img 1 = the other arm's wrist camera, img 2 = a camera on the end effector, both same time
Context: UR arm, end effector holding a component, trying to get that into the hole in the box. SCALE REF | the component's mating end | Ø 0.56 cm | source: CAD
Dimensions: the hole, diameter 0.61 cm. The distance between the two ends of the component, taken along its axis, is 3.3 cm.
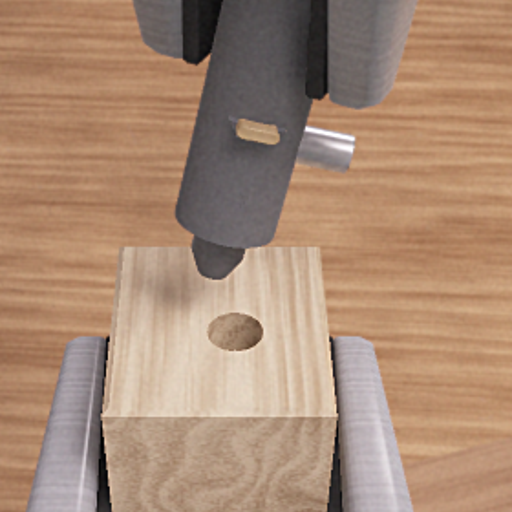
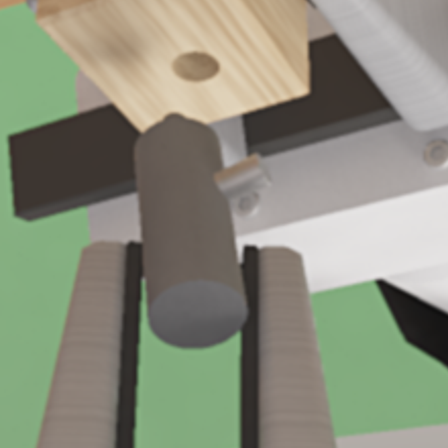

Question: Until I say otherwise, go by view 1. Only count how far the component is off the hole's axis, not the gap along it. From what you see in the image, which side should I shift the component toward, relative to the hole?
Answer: The right

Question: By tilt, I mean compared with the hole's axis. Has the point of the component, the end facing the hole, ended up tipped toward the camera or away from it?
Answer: Toward the camera

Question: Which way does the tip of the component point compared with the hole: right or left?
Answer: Left

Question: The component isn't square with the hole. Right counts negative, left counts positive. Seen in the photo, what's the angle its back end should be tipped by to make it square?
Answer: 13°
